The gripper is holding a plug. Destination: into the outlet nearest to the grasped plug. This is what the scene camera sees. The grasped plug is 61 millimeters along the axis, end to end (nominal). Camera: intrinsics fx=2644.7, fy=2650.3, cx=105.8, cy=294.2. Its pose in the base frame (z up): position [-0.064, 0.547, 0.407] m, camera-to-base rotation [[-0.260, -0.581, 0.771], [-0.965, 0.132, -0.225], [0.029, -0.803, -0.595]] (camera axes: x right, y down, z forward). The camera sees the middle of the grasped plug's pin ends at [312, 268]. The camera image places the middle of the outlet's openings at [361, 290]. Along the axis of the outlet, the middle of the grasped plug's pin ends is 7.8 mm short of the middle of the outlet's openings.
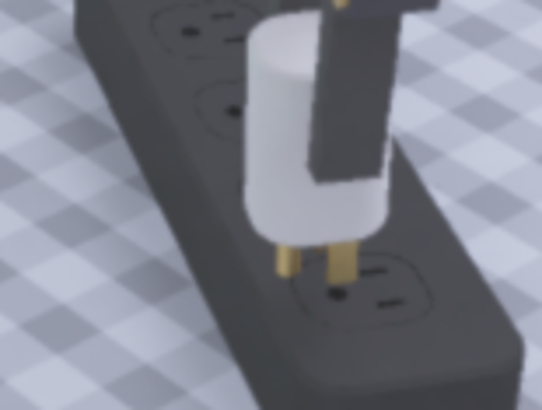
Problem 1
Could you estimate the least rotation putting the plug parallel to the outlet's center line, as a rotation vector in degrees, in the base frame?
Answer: [3, 0, 0]
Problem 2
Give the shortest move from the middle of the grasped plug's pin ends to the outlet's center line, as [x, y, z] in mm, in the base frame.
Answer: [-0.6, -12.3, 0.0]
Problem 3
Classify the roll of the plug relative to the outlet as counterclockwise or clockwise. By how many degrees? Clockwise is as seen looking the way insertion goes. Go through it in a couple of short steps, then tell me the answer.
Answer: Across its tip, its midline runs from [278, 273] to [347, 264]
Matched to the outlet, that would run from [278, 274] to [346, 262]
So it's rolled about 4° clockwise
Answer: Clockwise, 4°
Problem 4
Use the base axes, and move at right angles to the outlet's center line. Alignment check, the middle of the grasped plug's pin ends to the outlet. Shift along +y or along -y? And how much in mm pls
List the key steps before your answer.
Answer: Move right ≈ 11.6 mm, along [-0.38, -0.92, 0.00]
Move farther from the camera ≈ 4.2 mm, along [0.92, -0.38, 0.00]
y: 11.6 × -0.92 + 4.2 × -0.38 = -12.3 mm
Answer: -y, 12.3 mm
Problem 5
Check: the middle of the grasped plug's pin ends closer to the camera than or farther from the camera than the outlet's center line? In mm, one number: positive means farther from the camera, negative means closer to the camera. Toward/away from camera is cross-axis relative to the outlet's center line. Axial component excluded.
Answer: -4.2
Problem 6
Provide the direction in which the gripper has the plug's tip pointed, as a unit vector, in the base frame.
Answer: [0.00, -0.05, -1.00]
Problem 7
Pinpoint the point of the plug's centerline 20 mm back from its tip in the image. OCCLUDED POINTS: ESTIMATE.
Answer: [315, 197]
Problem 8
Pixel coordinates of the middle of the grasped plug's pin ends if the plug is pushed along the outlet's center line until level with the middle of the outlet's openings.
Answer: [310, 296]
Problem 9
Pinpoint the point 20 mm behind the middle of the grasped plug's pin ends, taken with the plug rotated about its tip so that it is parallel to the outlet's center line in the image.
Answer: [319, 196]
